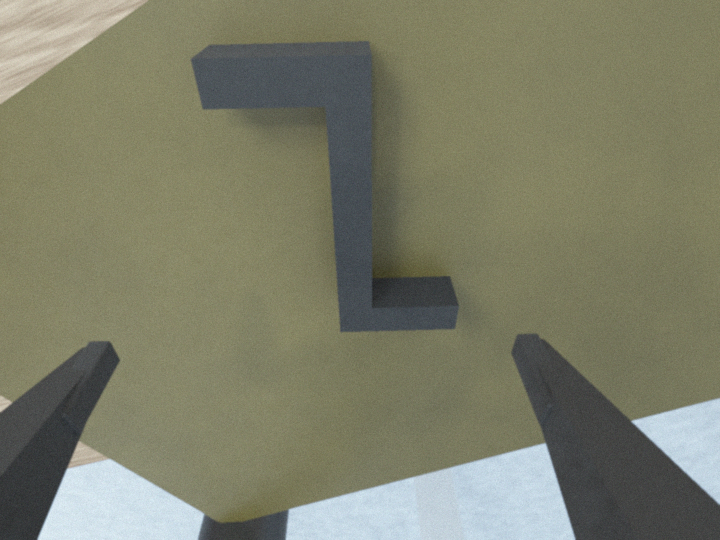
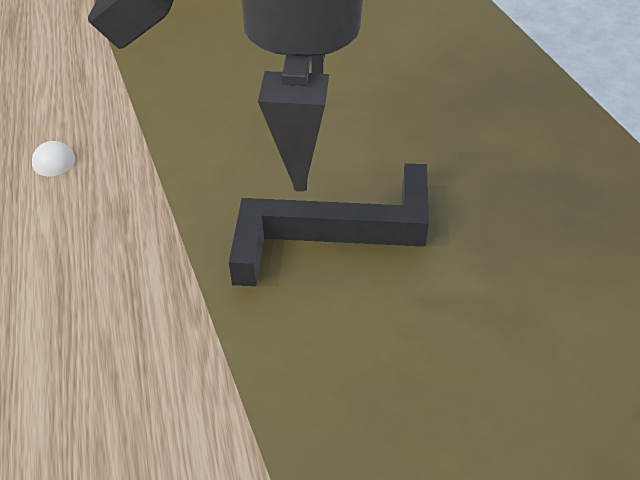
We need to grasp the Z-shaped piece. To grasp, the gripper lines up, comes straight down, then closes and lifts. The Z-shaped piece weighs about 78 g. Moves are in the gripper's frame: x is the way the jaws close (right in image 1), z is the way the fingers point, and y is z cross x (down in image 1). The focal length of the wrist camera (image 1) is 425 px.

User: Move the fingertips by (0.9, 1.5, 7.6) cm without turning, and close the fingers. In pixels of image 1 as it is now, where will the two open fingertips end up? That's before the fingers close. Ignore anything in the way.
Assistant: (228, 235) and (470, 232)

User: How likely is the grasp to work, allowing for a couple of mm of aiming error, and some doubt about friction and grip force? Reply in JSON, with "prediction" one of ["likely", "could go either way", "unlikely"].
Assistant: {"prediction": "unlikely"}
